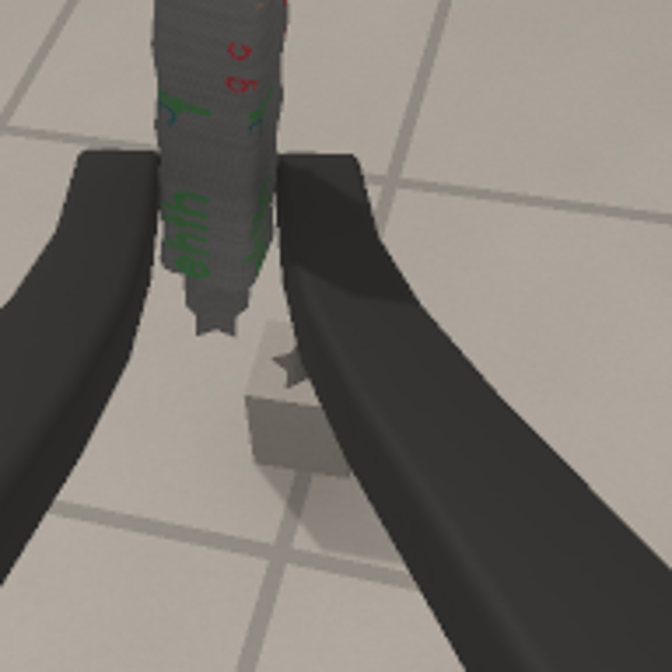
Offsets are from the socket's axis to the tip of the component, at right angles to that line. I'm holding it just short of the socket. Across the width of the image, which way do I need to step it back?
To the right.
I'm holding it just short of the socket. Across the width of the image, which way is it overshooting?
To the left.
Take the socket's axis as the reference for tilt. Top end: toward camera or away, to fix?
away
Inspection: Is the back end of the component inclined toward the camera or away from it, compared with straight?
The back end is inclined 6.6° toward the camera.
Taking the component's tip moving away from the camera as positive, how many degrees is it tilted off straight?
6.6°
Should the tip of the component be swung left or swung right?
It should be swung right.
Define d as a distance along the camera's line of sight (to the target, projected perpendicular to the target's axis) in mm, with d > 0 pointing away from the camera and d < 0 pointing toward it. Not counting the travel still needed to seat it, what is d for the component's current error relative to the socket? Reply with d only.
-9.7
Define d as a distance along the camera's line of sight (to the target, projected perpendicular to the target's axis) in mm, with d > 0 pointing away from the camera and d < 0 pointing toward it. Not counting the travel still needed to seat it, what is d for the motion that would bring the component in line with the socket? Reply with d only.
9.7
